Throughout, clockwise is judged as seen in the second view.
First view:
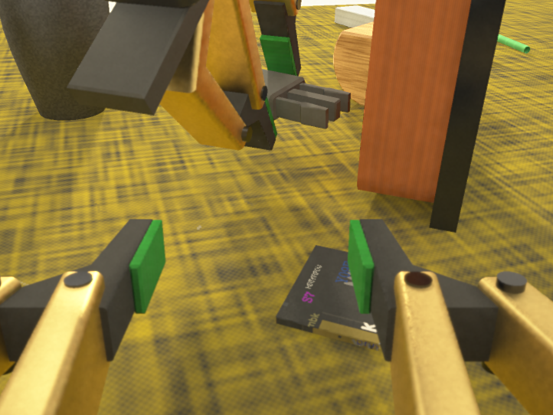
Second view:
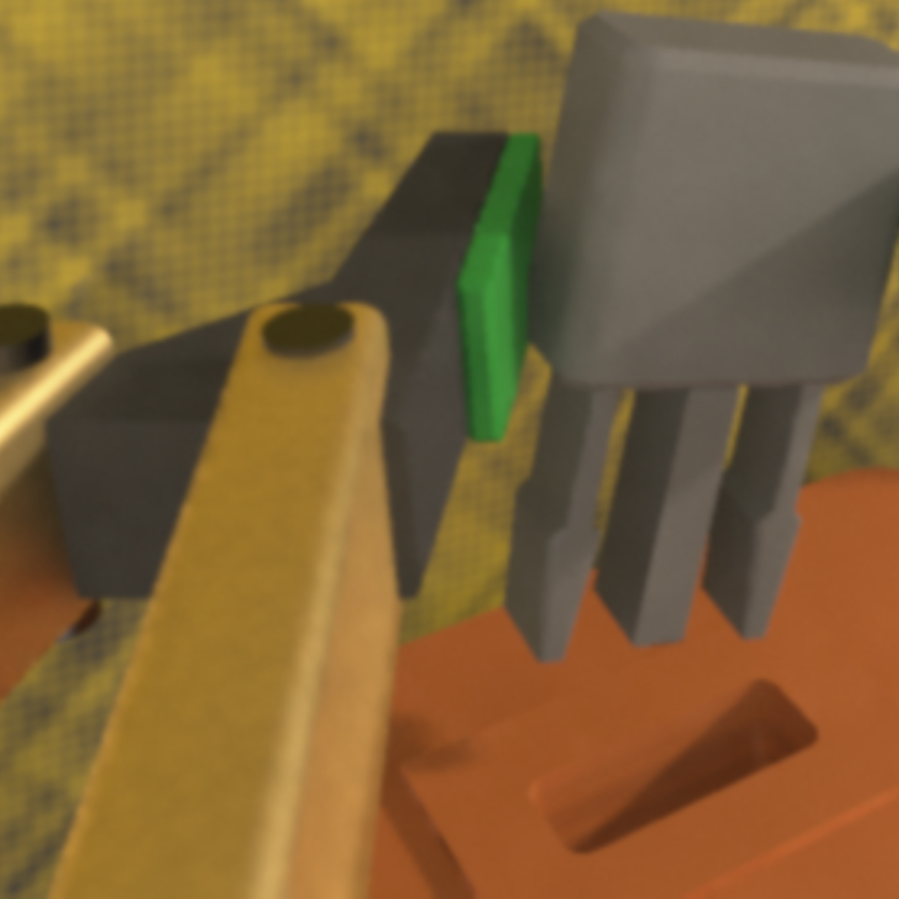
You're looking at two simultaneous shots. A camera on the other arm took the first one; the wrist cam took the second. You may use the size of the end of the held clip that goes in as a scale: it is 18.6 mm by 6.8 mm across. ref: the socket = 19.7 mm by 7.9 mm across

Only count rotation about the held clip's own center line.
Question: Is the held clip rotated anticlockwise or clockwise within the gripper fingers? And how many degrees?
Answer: 29 degrees anticlockwise

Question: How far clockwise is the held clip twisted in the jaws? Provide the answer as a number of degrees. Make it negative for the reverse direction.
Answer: -29

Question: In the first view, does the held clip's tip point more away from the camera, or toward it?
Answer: toward

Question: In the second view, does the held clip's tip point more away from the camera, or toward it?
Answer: away
